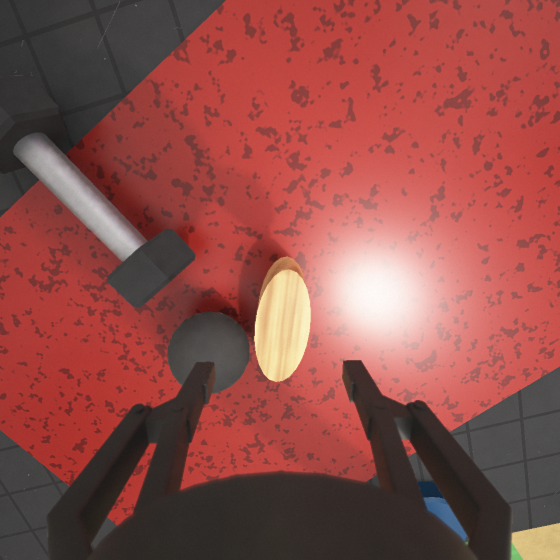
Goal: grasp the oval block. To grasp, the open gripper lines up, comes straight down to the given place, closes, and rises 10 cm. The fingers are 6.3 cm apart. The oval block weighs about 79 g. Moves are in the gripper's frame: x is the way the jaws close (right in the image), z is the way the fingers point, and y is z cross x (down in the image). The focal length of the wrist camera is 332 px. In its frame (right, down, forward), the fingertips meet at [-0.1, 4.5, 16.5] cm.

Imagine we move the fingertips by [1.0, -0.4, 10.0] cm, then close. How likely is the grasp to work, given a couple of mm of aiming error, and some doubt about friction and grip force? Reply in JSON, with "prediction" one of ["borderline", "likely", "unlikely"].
{"prediction": "likely"}

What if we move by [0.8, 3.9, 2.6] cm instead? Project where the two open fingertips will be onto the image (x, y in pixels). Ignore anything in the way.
[239, 404] and [343, 403]

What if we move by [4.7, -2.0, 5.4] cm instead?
[302, 295] and [401, 294]

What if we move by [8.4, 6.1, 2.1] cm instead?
[366, 439] and [469, 438]

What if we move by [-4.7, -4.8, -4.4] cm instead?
[37, 314] and [230, 312]

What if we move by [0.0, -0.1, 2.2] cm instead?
[222, 348] and [335, 346]

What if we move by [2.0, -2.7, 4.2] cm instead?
[259, 292] and [365, 291]

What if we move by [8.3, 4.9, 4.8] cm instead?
[354, 394] and [447, 393]
